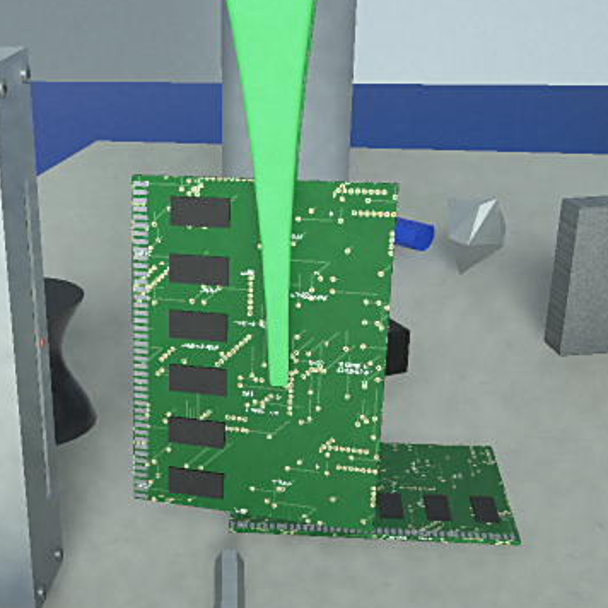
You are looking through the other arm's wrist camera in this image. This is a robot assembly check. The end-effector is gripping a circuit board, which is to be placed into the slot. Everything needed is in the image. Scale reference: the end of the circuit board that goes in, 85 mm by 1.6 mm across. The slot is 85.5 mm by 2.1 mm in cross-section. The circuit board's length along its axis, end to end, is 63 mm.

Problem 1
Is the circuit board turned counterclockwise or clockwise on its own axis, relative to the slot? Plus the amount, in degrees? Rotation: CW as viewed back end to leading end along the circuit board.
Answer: clockwise, 5°
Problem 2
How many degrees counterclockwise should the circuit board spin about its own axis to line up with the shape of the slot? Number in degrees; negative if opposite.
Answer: 5
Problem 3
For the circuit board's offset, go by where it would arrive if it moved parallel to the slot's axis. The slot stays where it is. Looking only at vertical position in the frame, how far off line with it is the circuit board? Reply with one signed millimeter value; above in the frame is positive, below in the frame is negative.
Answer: +2 mm
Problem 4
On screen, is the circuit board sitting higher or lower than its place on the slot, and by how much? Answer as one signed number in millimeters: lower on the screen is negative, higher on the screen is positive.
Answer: +2 mm
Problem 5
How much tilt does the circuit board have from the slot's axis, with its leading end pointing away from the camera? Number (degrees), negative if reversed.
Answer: 8
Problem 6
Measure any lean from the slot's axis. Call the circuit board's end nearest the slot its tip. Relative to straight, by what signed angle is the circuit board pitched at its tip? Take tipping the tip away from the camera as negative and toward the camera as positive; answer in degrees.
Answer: -8°
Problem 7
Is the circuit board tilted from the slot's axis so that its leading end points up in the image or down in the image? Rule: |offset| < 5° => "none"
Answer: none
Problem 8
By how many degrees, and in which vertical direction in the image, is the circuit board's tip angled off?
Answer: 3° up
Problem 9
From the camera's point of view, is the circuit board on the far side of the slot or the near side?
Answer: The far side
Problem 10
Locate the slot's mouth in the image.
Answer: (37, 348)
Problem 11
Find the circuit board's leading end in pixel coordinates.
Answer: (133, 343)
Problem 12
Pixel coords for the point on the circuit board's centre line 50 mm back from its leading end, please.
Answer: (331, 361)
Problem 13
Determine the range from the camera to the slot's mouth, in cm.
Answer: 29.6 cm
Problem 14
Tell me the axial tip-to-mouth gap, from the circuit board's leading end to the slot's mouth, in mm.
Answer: 24 mm
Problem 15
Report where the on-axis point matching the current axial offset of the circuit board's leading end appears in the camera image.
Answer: (131, 352)
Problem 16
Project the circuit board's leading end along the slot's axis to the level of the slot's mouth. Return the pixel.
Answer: (41, 340)
